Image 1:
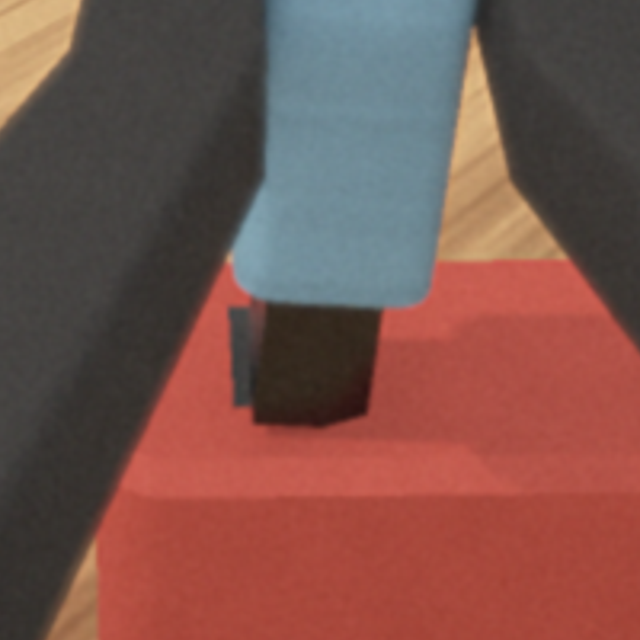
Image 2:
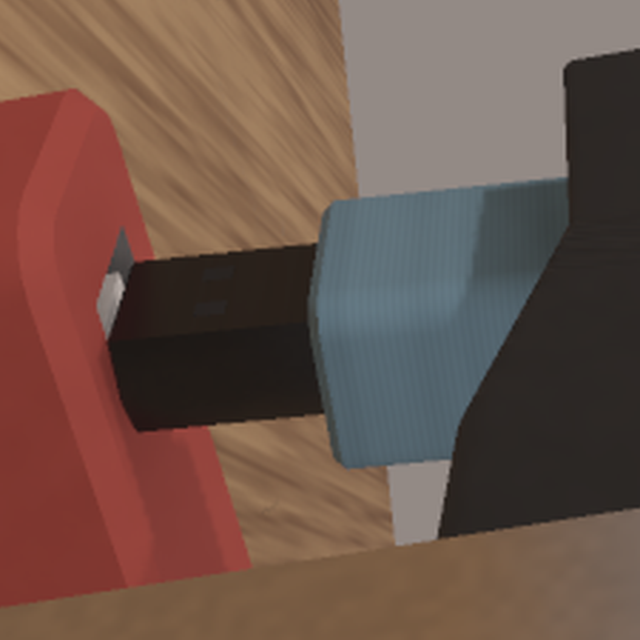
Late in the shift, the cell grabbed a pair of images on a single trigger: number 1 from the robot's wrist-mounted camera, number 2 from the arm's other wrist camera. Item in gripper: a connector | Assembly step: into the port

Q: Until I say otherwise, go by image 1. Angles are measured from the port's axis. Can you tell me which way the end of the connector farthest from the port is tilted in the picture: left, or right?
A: Right
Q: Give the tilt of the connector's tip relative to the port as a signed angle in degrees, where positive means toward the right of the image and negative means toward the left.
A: -4°
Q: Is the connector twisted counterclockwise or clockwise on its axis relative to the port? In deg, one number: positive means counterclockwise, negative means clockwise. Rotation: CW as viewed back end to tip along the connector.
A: -1
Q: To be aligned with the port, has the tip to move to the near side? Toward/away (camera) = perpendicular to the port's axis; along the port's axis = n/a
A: no
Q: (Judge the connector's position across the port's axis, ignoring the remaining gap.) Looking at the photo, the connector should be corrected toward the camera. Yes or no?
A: No
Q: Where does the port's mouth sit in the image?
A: (289, 354)
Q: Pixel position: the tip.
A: (306, 379)
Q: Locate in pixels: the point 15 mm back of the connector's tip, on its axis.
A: (330, 192)
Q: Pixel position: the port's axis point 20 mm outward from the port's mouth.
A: (297, 103)
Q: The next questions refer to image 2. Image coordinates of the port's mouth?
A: (127, 316)
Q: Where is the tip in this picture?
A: (130, 352)
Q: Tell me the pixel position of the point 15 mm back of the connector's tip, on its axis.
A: (380, 327)
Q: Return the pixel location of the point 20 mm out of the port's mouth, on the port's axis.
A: (451, 262)
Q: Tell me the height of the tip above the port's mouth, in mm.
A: 0.4
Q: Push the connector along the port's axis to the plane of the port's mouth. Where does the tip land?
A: (123, 353)
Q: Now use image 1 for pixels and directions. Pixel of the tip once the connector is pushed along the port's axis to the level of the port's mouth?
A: (306, 384)
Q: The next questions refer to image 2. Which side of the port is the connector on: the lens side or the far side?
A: the lens side
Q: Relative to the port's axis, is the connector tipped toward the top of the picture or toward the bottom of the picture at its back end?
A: down
